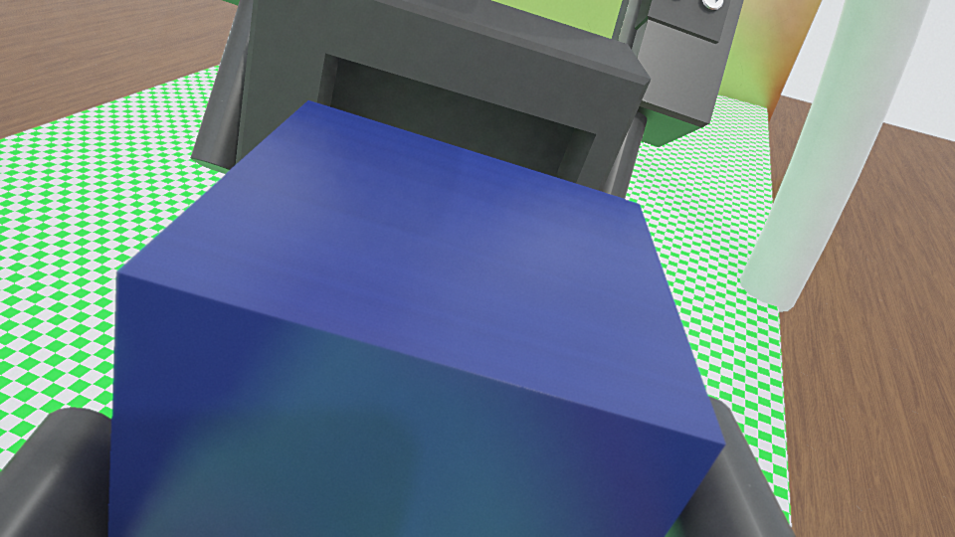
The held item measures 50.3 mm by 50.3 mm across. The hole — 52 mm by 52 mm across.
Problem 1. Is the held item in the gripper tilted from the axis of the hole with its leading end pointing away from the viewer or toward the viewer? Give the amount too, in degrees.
3° away
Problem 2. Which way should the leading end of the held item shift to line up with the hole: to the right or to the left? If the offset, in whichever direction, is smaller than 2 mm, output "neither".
left
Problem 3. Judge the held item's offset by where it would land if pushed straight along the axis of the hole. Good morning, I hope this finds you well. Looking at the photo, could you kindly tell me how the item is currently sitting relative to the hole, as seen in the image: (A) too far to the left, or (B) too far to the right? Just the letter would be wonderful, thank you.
B
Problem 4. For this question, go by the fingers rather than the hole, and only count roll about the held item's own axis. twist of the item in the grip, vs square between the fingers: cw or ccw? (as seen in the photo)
cw
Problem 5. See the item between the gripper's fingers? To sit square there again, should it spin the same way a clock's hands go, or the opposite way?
It should spin the opposite way to a clock's hands, by 18°.
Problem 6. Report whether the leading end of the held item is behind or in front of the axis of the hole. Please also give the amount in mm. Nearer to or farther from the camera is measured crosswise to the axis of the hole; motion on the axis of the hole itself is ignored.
2.5 mm in front
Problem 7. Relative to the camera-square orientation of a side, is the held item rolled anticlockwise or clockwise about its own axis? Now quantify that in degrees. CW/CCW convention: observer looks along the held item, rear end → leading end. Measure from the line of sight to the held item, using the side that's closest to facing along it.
3° clockwise
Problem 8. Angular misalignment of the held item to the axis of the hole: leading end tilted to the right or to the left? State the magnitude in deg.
4° right
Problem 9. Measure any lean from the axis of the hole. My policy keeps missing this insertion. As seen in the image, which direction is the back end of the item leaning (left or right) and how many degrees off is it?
Left, 4 degrees
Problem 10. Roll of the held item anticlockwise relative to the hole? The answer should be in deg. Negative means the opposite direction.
0
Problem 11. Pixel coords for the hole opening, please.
(429, 214)
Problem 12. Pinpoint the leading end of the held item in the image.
(433, 293)
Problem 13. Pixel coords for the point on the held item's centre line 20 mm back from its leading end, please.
(414, 368)
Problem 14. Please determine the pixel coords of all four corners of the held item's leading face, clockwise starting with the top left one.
(308, 100), (639, 203), (529, 442), (262, 368)
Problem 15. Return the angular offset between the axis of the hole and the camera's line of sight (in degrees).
28
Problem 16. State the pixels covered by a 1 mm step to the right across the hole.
4.9
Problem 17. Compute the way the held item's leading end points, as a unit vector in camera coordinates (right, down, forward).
[0.07, -0.48, 0.87]
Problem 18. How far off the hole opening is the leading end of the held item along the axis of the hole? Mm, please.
31.3 mm
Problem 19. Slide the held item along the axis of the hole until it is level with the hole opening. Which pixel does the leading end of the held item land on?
(444, 205)
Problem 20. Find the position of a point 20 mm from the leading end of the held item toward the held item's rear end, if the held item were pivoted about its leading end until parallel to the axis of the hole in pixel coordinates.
(422, 376)
